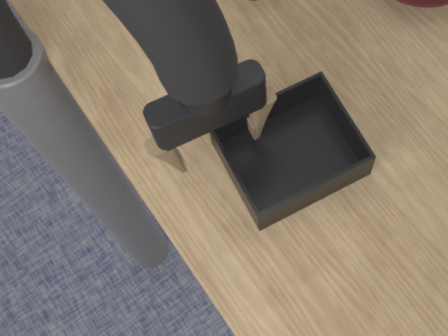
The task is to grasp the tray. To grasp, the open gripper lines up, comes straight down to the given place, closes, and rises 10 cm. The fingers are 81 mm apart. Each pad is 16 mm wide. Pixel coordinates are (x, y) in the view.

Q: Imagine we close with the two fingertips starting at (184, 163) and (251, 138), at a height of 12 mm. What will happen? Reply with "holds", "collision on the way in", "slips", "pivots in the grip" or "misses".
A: holds
